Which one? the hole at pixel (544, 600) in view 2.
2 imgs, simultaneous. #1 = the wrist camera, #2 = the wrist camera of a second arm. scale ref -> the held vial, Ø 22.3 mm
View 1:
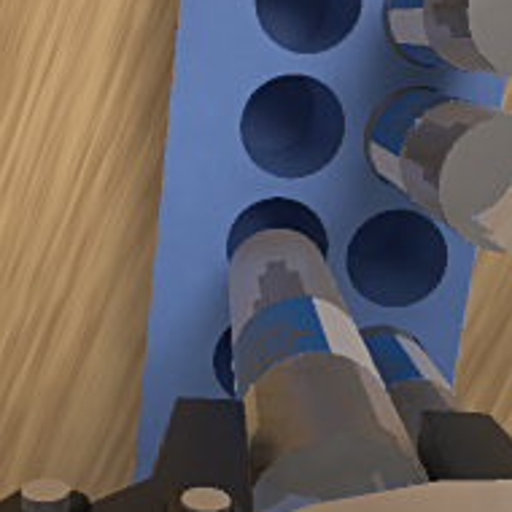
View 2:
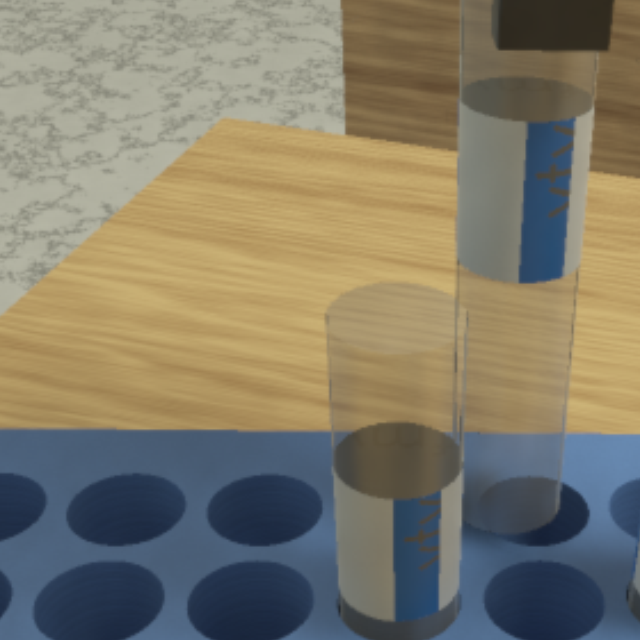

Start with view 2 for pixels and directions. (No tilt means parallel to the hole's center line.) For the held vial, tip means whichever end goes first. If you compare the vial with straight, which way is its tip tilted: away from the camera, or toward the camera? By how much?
Toward the camera, 2 degrees
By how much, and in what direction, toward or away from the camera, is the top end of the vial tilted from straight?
2° away from the camera
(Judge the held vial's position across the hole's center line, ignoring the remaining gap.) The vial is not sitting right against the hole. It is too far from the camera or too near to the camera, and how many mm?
Too far from the camera, by 26.1 mm.
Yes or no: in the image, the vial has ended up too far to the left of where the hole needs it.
Yes
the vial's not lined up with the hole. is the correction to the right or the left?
to the right
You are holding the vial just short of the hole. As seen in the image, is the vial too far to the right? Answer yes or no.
No
